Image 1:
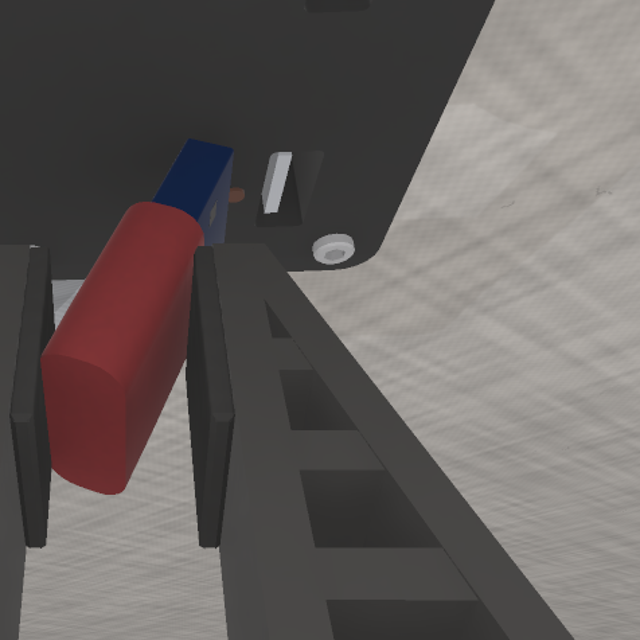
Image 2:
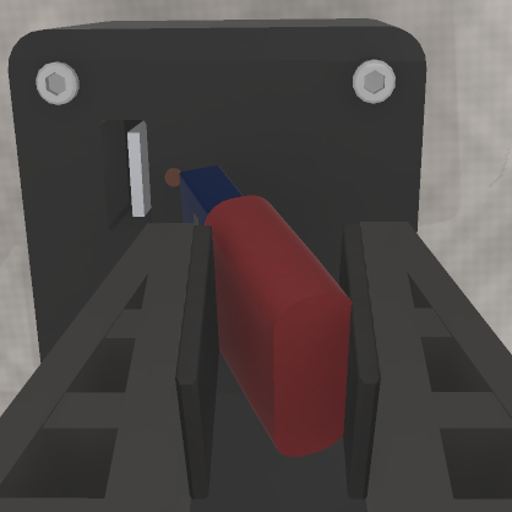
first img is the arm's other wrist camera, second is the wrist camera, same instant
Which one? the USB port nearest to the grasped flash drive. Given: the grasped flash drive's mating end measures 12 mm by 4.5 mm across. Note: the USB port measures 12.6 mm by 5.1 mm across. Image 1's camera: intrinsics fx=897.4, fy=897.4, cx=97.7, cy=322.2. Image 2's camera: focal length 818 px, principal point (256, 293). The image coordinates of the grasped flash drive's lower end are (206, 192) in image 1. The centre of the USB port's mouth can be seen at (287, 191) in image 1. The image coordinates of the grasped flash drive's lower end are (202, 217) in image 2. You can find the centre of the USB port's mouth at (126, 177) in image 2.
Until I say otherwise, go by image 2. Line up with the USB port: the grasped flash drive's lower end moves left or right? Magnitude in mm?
Left, 8.7 mm
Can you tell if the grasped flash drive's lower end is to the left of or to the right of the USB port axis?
Right
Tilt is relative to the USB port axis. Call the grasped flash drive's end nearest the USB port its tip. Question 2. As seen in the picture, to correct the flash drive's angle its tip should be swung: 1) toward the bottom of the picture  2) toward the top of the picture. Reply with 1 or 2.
1
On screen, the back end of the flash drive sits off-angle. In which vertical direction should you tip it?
Up
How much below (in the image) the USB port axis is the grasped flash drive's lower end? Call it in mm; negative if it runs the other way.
+3.8
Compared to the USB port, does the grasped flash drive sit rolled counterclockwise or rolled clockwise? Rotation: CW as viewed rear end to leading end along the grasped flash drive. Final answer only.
Counterclockwise
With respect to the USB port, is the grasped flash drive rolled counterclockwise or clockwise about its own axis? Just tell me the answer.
Counterclockwise
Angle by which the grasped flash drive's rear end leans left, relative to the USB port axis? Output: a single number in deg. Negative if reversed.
-24
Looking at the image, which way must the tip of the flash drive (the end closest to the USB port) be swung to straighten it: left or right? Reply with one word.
right
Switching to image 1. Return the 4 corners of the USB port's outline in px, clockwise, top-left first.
(271, 152), (325, 150), (301, 225), (253, 227)
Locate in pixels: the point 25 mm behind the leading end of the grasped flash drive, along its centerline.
(107, 383)
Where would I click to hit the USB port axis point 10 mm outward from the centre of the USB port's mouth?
(300, 276)
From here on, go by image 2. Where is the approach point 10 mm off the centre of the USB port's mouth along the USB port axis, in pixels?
(105, 197)
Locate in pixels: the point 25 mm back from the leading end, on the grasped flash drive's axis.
(290, 346)
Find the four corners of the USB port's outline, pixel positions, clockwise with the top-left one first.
(99, 119), (146, 119), (152, 231), (108, 231)
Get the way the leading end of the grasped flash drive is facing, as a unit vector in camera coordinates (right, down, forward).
[-0.36, -0.52, 0.78]
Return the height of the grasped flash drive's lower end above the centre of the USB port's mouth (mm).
2.7 mm
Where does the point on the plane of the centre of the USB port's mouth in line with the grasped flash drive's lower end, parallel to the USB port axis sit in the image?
(204, 211)
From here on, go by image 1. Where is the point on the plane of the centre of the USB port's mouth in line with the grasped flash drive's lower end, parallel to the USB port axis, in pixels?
(204, 170)
